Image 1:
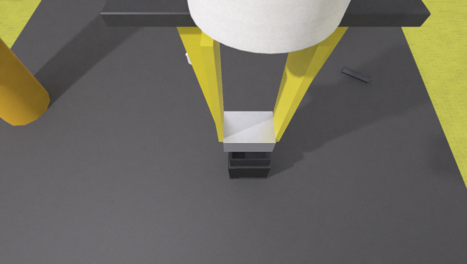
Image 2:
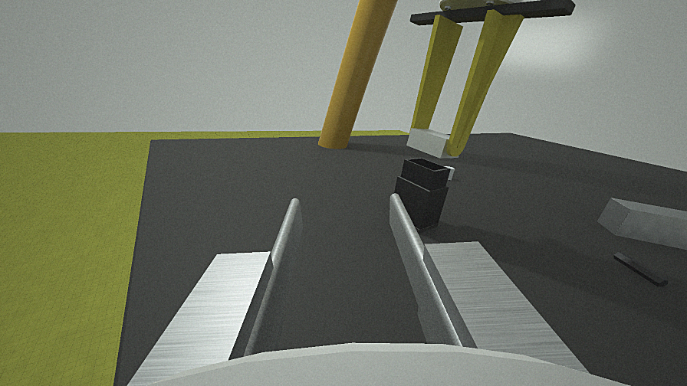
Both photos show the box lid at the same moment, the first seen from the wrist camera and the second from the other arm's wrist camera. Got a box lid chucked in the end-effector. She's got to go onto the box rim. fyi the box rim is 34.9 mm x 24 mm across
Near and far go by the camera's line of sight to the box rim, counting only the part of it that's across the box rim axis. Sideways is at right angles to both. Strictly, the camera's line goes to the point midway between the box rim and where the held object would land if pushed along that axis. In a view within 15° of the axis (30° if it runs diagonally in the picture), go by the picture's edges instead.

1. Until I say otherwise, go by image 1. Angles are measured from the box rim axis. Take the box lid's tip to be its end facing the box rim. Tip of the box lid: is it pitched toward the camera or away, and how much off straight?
Toward, 3°
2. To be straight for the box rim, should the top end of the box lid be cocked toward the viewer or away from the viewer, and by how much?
Toward the viewer, 3°
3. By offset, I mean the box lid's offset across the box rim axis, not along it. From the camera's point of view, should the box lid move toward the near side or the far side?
Toward the near side.
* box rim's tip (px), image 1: [249, 146]
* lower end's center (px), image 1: [247, 136]
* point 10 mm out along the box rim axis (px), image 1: [250, 142]
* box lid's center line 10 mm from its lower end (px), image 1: [248, 130]
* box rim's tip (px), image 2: [427, 163]
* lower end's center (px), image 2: [431, 151]
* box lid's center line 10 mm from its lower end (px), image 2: [435, 141]
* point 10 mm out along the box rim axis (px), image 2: [429, 153]
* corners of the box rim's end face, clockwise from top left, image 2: [404, 159], [420, 157], [450, 168], [434, 171]
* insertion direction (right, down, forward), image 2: [-0.11, 0.91, 0.41]
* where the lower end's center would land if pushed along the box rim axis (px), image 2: [428, 162]
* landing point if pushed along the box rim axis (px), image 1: [247, 141]
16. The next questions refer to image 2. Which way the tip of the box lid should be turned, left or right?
It should be turned to the right.
